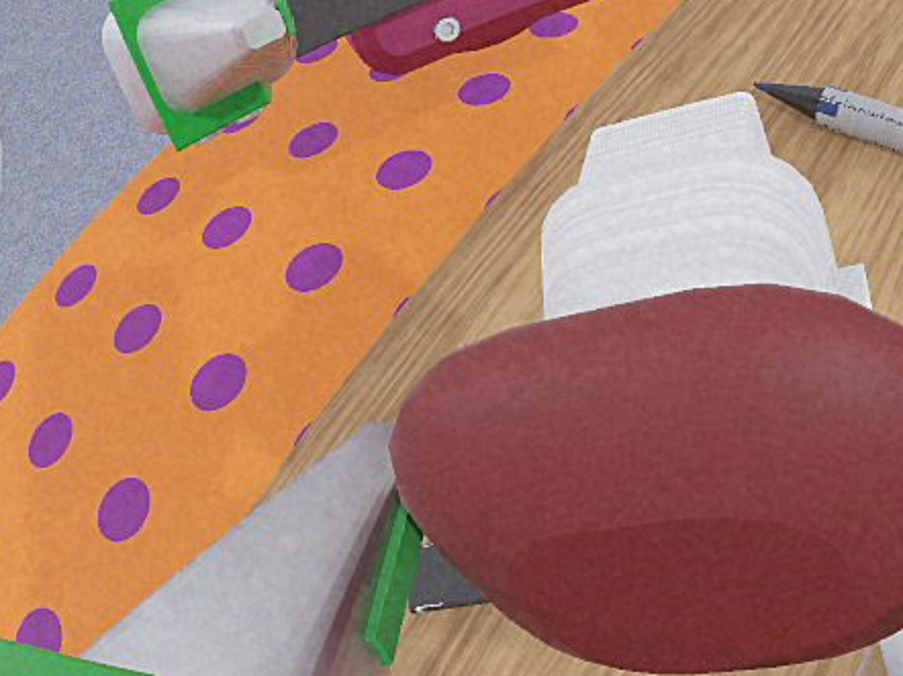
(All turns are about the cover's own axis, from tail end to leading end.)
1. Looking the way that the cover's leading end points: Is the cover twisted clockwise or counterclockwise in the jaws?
Counterclockwise
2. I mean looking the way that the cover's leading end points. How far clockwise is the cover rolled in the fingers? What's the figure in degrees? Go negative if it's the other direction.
-17
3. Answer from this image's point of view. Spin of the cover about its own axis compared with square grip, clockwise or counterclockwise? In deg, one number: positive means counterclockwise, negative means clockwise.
17
